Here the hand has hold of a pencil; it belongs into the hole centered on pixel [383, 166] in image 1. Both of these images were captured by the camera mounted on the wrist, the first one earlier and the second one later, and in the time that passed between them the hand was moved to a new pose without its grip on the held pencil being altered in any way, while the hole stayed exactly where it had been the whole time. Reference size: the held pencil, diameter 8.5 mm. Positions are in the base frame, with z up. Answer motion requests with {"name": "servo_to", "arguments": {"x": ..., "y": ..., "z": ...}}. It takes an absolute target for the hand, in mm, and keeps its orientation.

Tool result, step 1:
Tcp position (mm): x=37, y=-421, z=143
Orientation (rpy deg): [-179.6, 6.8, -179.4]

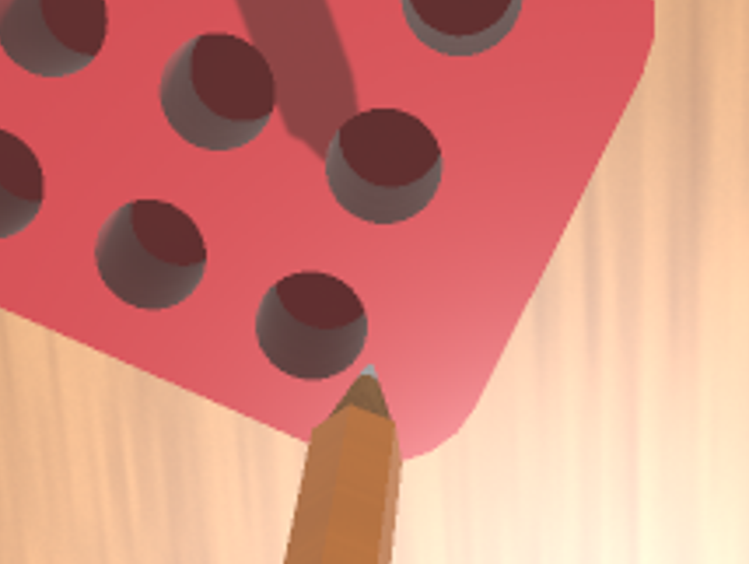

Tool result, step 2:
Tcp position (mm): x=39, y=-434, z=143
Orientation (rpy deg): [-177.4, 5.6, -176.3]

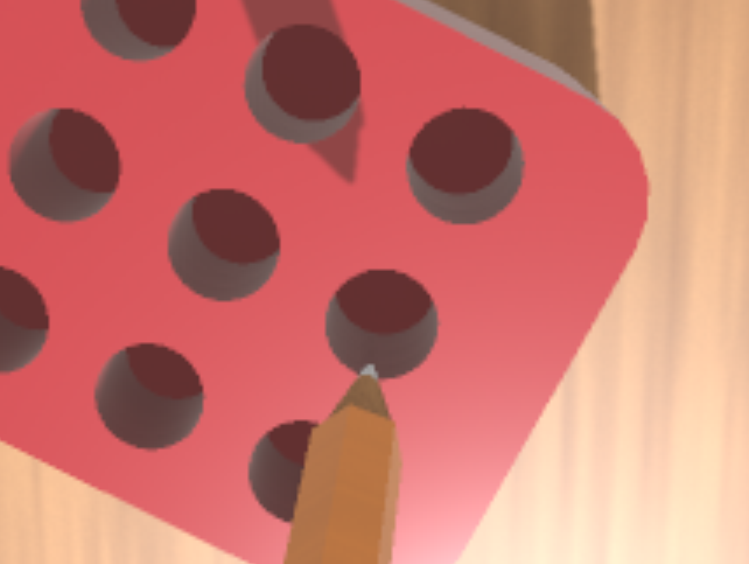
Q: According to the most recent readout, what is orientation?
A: [-177.4, 5.6, -176.3]

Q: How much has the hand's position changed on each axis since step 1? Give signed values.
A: x=2, y=-13, z=0
